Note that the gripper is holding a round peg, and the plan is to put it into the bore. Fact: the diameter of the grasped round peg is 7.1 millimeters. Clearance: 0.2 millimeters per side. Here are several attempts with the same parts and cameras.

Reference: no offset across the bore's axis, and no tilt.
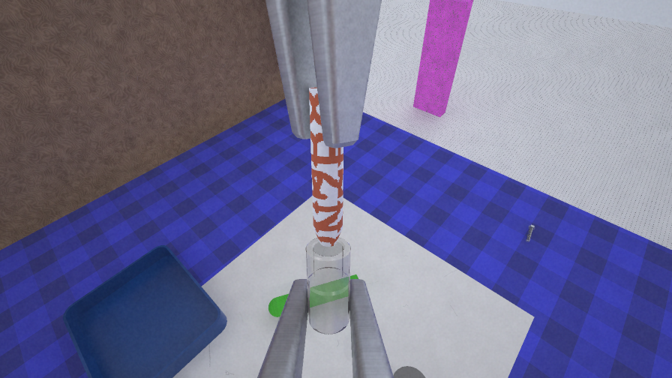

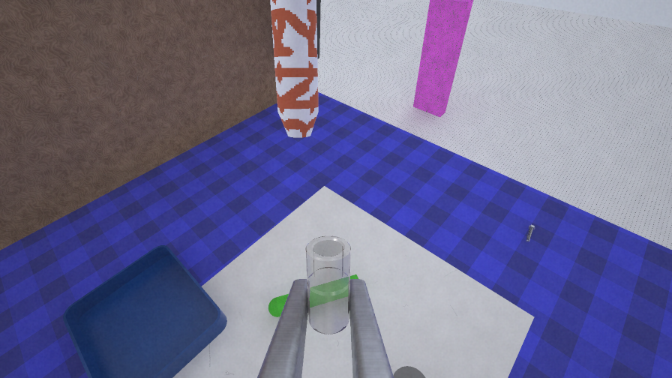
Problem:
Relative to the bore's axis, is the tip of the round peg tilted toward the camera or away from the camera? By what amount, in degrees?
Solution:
0°
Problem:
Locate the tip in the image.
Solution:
(299, 135)
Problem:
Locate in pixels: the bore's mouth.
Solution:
(328, 246)
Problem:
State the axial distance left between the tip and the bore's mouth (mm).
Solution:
30 mm

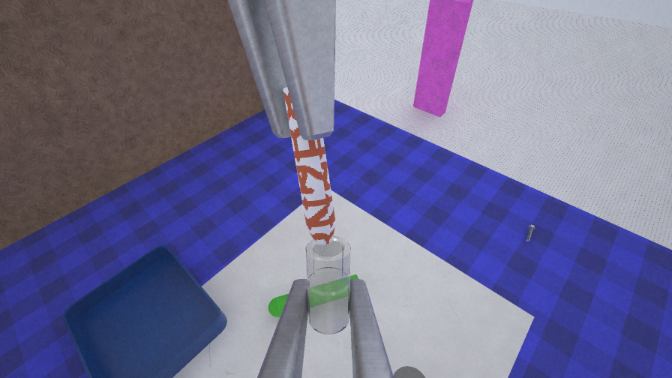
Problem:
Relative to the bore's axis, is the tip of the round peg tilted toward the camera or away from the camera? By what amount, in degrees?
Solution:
Toward, 9°
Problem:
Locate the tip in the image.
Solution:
(323, 241)
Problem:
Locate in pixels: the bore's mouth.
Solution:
(328, 246)
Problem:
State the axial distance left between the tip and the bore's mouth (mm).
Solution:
2 mm

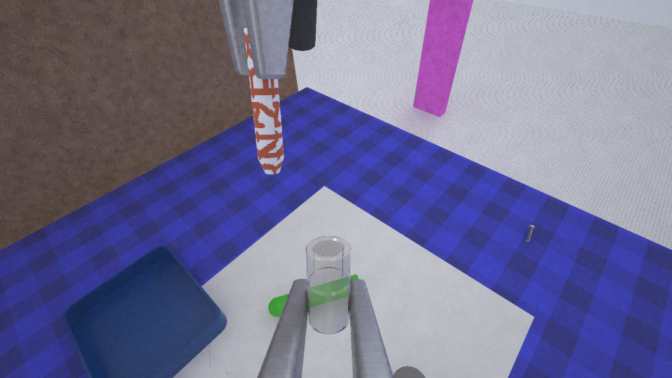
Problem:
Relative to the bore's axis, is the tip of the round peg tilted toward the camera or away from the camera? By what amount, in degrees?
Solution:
Toward, 1°
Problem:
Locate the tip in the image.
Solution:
(272, 172)
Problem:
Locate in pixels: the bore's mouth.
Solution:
(328, 246)
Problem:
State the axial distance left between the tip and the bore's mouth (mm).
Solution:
14 mm

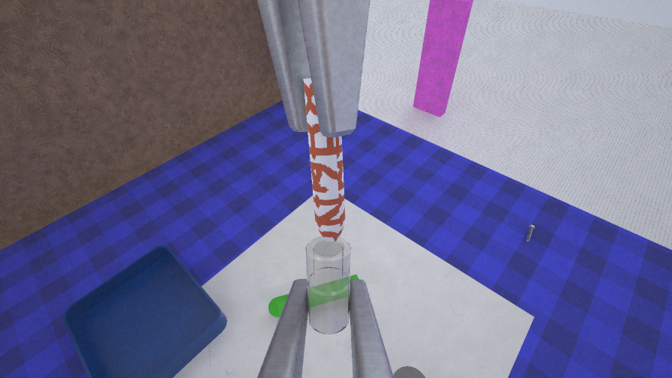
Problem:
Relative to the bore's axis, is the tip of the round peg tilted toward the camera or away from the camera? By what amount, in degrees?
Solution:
Toward, 1°
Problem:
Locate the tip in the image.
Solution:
(331, 237)
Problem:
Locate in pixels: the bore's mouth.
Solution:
(328, 246)
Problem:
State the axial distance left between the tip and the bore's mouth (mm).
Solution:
3 mm

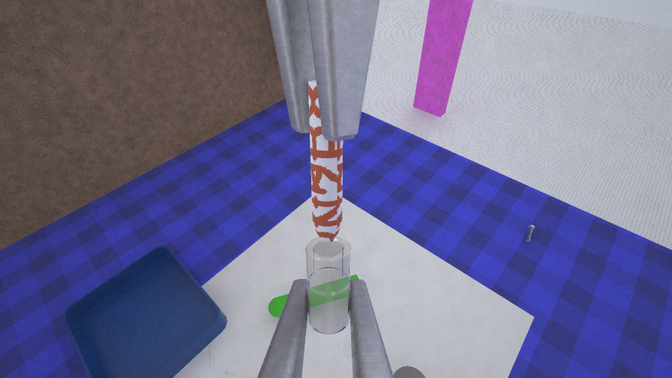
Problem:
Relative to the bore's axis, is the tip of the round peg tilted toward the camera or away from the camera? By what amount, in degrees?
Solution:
0°
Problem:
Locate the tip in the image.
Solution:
(327, 237)
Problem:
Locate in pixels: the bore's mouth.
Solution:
(328, 246)
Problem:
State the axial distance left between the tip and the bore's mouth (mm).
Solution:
3 mm

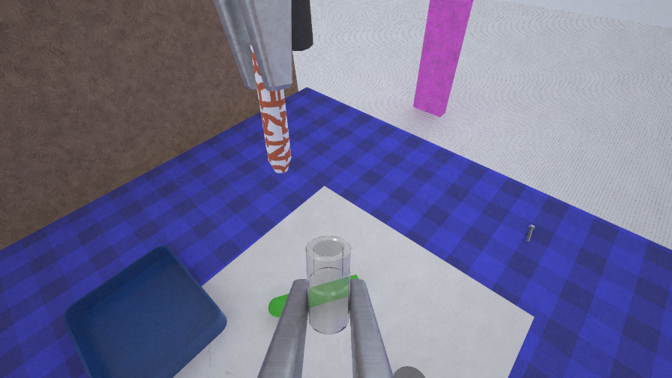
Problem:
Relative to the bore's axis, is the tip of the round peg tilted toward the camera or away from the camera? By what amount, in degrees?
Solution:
Away, 11°
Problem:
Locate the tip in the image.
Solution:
(281, 170)
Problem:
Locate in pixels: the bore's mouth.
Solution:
(328, 246)
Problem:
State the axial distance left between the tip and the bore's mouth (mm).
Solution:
11 mm

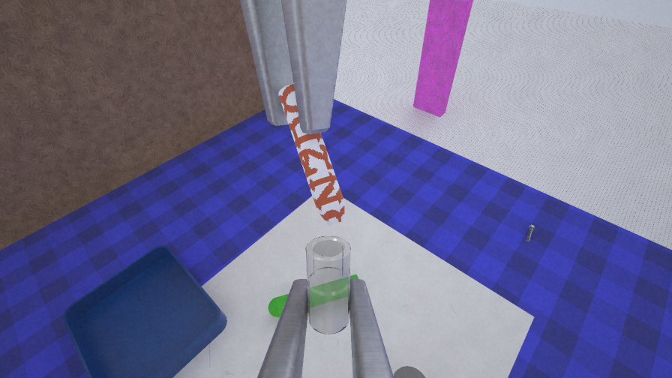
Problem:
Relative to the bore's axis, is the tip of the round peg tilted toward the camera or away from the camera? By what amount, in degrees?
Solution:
Toward, 28°
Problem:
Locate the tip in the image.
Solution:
(336, 223)
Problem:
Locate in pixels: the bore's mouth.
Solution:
(328, 246)
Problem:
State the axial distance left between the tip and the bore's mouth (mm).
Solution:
6 mm
